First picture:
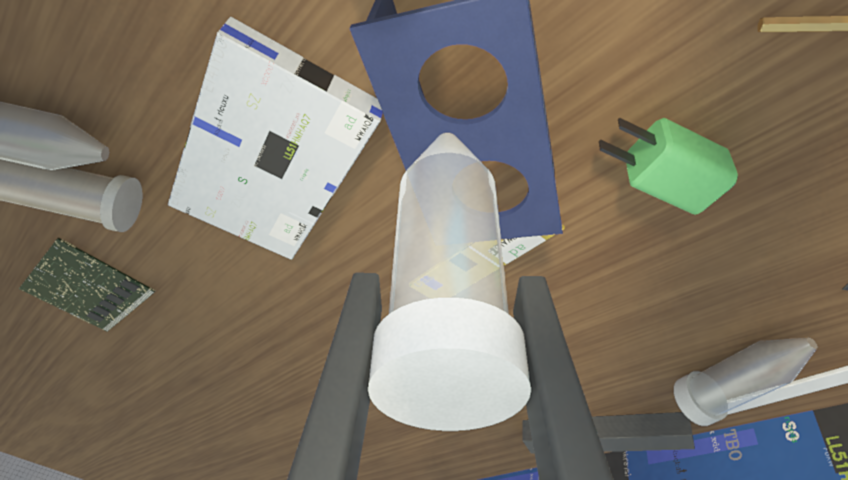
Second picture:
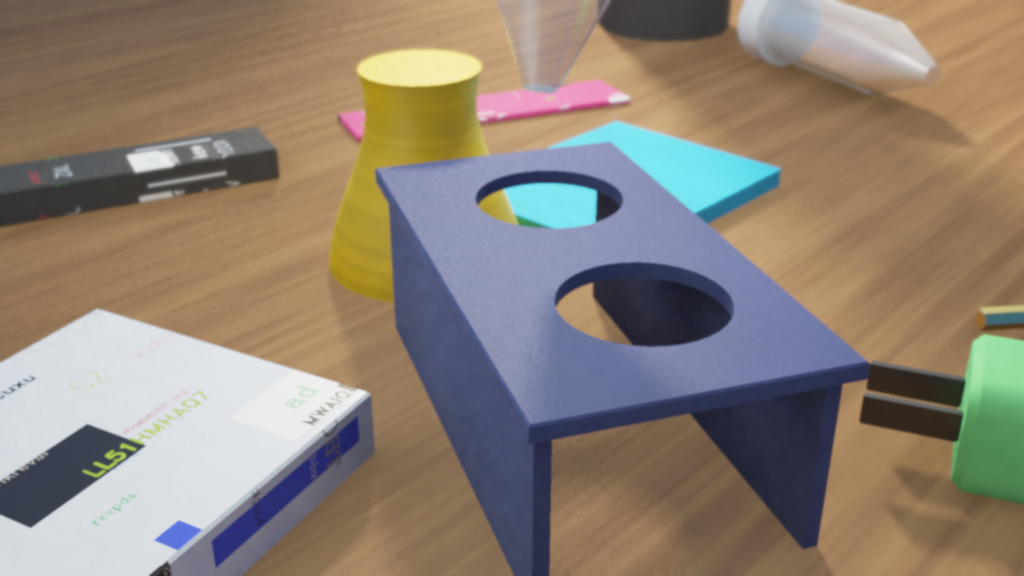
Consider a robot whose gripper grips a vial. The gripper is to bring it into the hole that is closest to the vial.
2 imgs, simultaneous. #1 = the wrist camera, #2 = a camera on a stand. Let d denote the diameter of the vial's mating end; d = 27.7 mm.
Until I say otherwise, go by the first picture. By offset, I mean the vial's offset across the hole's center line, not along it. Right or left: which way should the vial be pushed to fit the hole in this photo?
It should be pushed to the right.

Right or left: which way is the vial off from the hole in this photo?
It's off to the left.

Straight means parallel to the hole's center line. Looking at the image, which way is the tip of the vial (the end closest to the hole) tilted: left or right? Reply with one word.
left

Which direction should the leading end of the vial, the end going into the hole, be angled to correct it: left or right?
right

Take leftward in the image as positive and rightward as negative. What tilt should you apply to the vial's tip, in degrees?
-6°

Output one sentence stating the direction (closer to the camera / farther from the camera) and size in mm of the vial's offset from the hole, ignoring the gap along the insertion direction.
The vial is 5.0 mm farther from the camera.

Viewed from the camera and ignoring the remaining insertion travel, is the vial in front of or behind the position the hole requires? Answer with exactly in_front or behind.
behind

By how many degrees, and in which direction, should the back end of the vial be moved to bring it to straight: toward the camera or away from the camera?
3°, away from the camera

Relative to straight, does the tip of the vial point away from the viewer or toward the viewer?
away
